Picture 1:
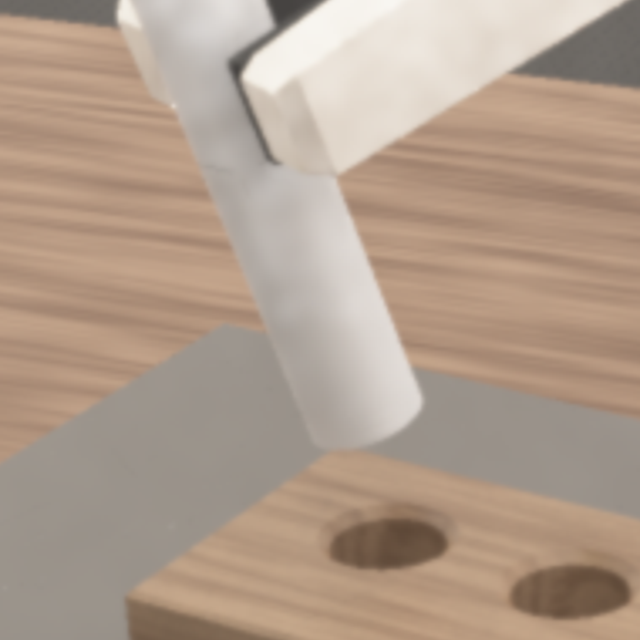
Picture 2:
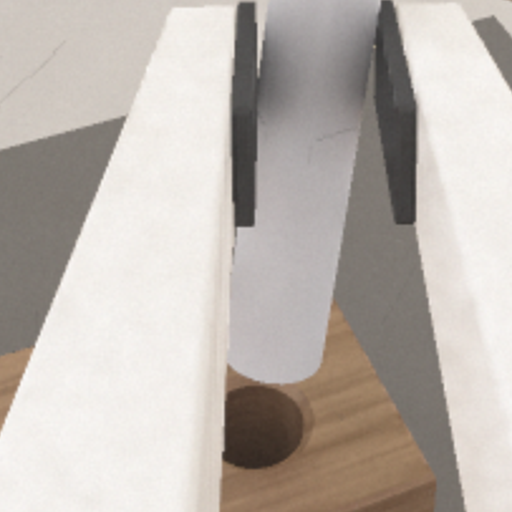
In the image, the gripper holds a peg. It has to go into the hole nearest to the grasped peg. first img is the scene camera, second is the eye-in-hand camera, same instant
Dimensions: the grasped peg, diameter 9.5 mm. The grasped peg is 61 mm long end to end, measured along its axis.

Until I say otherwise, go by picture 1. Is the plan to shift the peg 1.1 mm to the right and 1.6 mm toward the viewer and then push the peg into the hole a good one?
Not yet. Swing the peg's top 16 degrees to the right, pivoting on its tip. Then make that move, and slide it straight in.
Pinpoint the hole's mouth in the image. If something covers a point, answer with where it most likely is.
(388, 536)
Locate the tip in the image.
(366, 418)
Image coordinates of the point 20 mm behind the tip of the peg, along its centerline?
(279, 204)
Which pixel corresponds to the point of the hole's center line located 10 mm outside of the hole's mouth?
(380, 427)
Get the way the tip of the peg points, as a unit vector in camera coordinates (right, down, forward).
[0.31, 0.81, 0.50]
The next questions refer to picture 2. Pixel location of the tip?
(271, 351)
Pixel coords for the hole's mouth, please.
(254, 420)
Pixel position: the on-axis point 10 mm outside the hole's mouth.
(251, 353)
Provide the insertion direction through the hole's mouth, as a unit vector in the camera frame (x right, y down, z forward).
[0.01, 0.80, 0.60]
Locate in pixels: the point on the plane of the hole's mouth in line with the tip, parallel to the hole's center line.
(273, 419)
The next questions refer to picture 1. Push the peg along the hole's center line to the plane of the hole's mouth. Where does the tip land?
(374, 528)
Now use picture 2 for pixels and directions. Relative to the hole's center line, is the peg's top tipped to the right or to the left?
right
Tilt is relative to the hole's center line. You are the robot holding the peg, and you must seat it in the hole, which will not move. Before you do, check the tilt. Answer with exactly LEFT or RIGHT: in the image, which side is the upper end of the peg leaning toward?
RIGHT
